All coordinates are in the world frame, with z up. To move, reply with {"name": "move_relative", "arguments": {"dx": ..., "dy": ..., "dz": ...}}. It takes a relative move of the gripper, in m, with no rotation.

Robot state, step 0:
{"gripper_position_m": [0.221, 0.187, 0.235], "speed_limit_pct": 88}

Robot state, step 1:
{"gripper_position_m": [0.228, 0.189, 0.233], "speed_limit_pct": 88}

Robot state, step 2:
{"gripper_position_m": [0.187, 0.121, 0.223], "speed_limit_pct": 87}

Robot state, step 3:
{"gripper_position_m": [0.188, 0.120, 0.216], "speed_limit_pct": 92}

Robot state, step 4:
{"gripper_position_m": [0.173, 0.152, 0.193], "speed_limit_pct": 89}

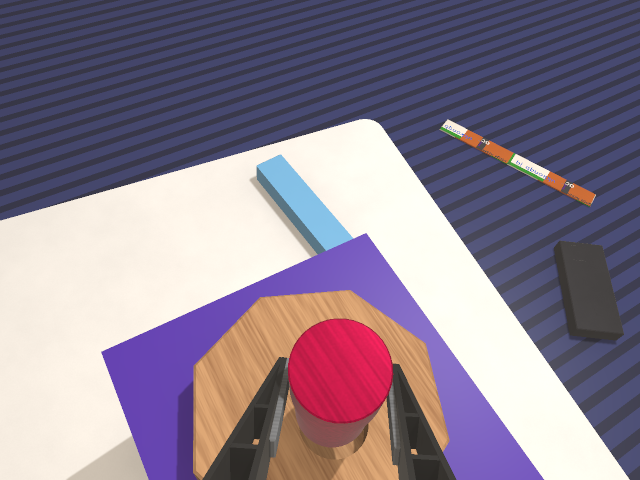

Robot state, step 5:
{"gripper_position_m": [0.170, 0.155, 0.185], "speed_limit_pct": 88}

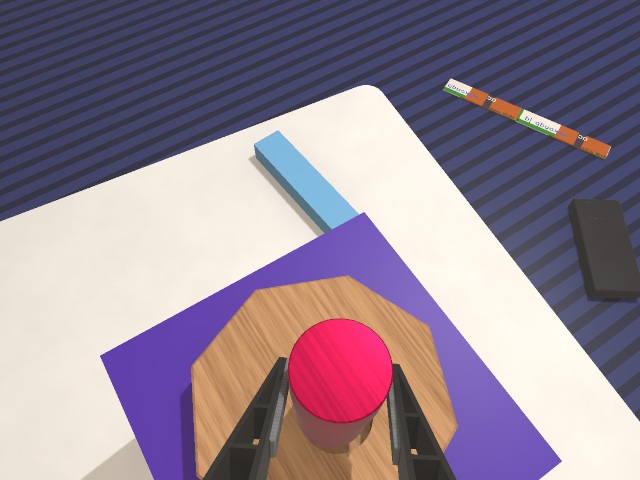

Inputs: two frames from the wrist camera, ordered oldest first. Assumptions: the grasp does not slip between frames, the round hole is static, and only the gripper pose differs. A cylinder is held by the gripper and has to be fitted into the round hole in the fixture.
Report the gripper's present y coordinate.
0.155 m

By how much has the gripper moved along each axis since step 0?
[-0.051, -0.032, -0.050]
